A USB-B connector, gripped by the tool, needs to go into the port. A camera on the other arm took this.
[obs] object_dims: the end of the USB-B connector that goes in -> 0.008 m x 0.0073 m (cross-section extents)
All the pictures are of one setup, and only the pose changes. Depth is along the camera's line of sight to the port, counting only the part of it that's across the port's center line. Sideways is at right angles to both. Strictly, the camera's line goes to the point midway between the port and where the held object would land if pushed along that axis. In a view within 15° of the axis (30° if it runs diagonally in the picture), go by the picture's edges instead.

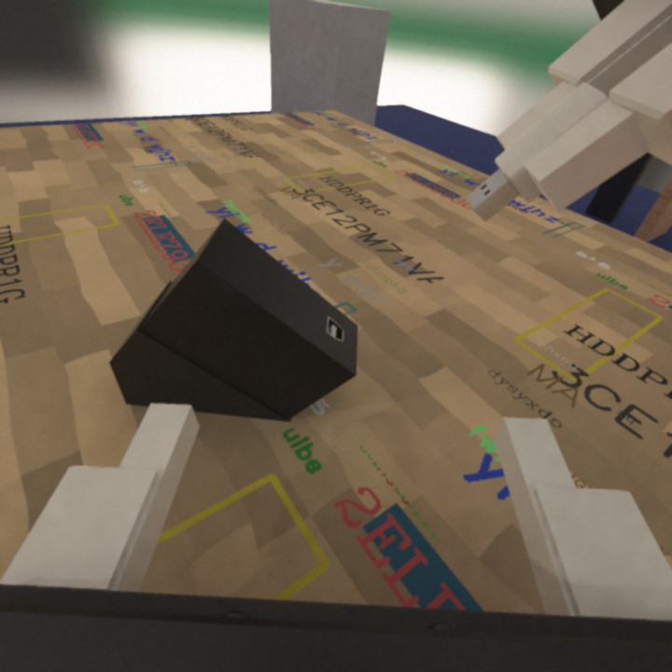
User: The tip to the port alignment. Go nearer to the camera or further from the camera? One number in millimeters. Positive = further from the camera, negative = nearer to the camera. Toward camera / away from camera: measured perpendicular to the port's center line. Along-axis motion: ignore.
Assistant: -1
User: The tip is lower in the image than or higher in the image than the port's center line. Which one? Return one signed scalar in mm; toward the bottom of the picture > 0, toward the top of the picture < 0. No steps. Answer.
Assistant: -3
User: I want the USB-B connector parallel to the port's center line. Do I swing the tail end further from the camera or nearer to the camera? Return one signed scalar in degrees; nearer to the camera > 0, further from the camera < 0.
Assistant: -1.4
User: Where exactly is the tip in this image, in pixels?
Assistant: (476, 210)

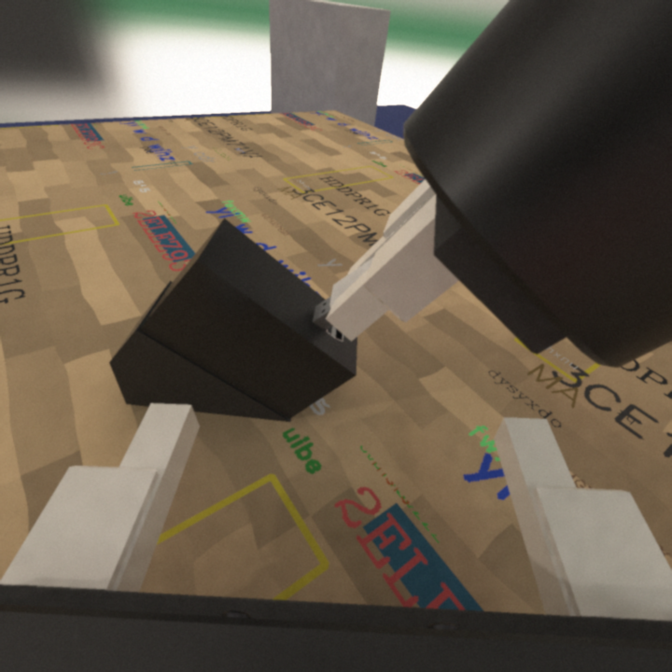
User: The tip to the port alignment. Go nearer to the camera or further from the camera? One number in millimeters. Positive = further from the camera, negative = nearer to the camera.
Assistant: 5
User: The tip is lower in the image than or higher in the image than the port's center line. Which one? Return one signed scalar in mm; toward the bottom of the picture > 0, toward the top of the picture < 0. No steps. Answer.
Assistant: -7
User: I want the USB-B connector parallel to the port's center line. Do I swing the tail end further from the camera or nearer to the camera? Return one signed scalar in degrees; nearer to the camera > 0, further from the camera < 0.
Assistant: -6.7
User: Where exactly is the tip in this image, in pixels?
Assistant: (320, 319)

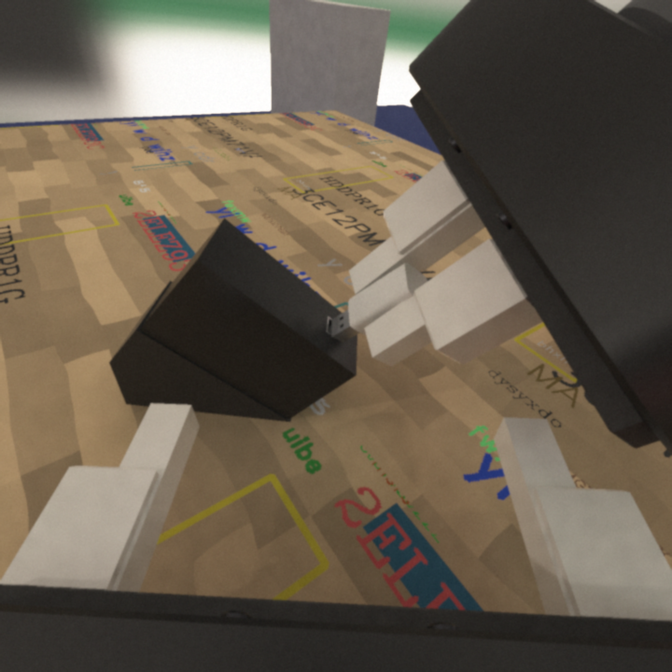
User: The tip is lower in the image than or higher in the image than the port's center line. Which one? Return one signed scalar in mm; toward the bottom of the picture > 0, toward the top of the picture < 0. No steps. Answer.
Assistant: 1
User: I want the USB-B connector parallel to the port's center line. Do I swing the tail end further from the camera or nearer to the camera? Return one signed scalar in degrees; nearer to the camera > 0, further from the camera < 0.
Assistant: -8.2
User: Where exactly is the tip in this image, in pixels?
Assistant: (338, 331)

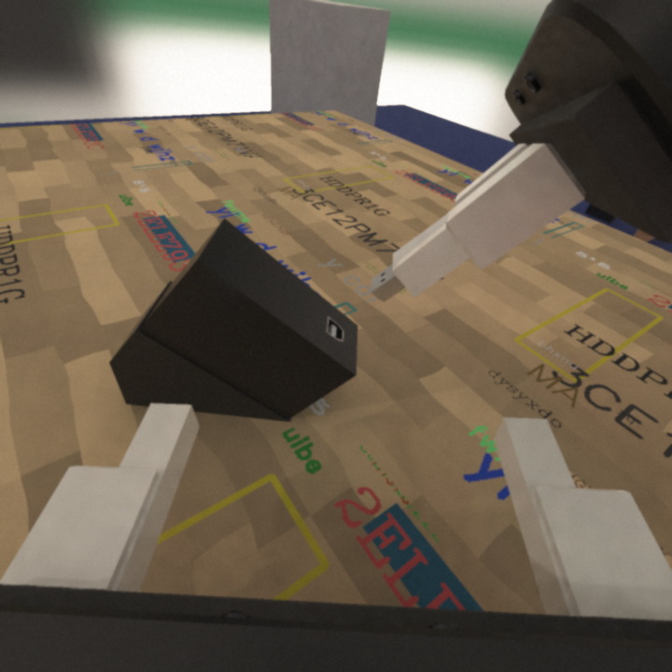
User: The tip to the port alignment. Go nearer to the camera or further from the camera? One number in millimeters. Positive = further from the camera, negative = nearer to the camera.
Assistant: -4
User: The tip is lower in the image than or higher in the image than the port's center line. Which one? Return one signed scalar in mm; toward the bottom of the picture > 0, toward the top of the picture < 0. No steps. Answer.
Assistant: -2
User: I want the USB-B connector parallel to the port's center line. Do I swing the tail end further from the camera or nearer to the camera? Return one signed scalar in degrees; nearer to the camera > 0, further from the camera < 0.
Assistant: -1.4
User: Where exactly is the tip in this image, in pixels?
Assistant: (377, 291)

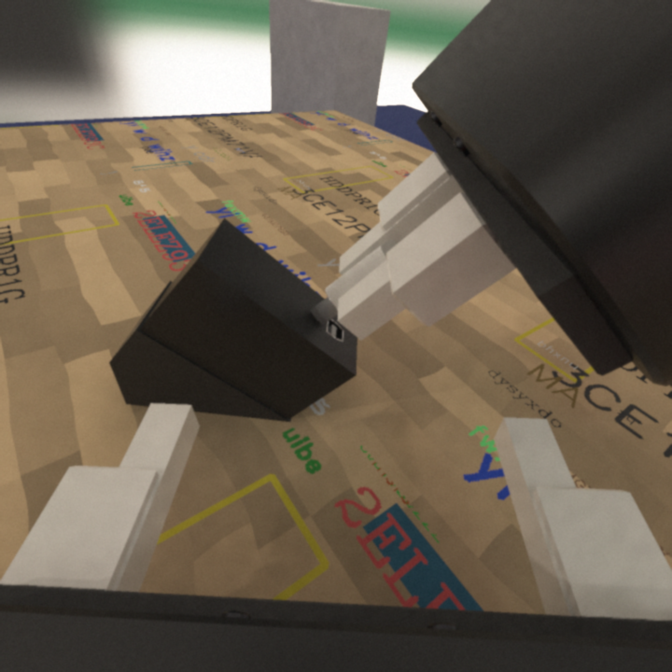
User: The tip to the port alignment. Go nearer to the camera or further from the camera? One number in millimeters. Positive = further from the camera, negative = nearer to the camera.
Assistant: 4
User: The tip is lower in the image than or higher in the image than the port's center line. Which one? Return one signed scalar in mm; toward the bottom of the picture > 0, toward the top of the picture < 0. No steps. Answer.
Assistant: -8
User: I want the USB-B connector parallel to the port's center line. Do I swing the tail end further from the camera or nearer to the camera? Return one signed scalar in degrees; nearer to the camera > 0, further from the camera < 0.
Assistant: -6.8
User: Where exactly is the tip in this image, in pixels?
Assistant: (320, 314)

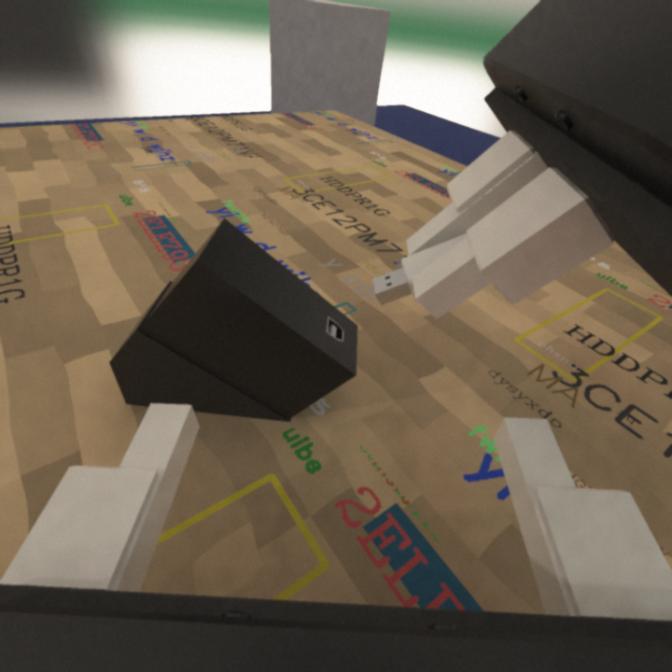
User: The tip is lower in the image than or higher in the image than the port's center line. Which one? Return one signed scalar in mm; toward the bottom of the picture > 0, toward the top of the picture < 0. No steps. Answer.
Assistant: -1
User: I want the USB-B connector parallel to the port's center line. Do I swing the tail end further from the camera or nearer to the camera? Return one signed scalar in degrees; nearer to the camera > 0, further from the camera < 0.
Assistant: 13.7
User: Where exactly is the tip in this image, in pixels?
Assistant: (376, 293)

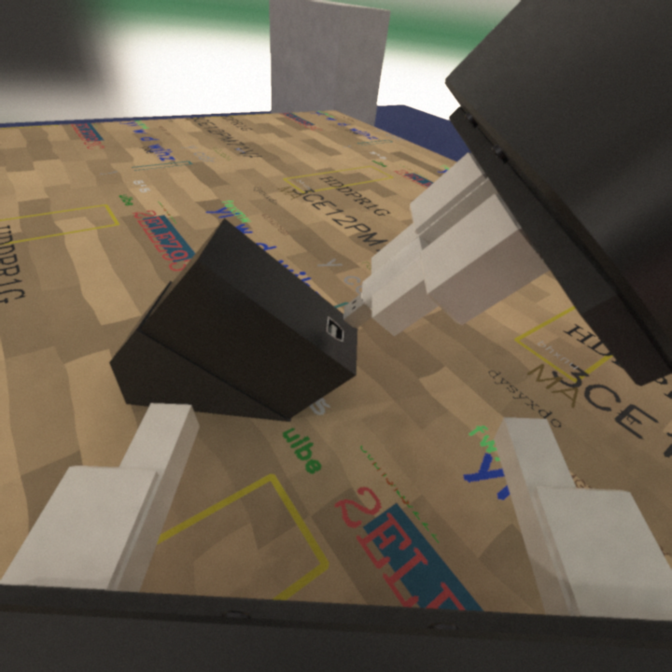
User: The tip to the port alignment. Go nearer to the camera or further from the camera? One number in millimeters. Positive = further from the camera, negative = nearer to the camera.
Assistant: 0
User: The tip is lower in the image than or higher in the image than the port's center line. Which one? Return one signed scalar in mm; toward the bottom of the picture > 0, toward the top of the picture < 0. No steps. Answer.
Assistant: 0
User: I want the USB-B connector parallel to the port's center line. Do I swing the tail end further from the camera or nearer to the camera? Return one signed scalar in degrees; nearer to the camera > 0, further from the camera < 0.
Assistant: 0.0
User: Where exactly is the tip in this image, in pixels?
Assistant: (350, 318)

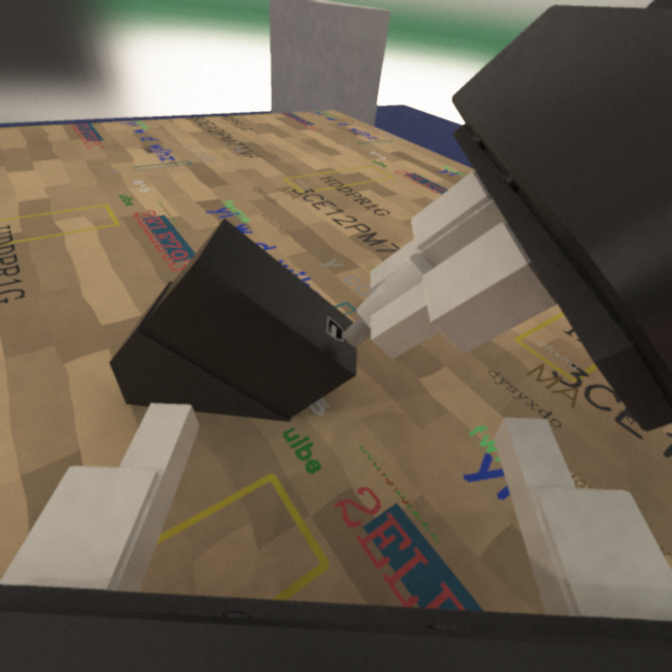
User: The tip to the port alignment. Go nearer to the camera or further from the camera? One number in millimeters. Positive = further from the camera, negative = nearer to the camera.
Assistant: 4
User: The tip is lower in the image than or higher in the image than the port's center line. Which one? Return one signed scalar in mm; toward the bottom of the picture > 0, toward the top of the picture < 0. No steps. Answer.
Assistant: 6
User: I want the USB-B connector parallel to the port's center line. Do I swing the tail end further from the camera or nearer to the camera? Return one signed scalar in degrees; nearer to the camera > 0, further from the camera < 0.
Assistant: -1.5
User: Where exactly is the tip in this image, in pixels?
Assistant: (351, 338)
